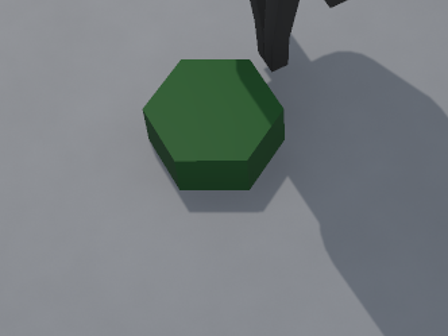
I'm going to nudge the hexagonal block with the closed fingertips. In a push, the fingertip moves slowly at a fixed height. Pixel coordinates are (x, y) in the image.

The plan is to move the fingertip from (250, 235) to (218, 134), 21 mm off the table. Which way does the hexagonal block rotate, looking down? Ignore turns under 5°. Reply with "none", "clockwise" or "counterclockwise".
none

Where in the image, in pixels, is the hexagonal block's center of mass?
(215, 124)

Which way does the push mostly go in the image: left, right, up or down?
up
